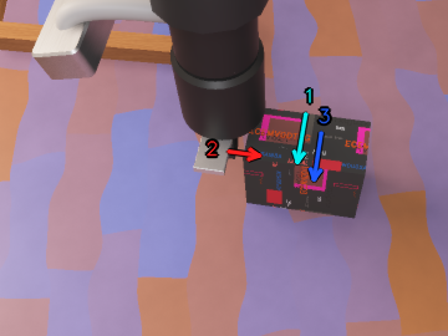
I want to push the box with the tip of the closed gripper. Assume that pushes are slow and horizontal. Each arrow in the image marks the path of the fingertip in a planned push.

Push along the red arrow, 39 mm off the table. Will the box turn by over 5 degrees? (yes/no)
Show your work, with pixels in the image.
The push goes from [229, 151] to [259, 155].
In the image, it goes mostly right.
The center of mass is at [306, 164].
The push's line passes through the center of mass.
Pushing right, through the center of mass, slides it with almost no turn.
Answer: no
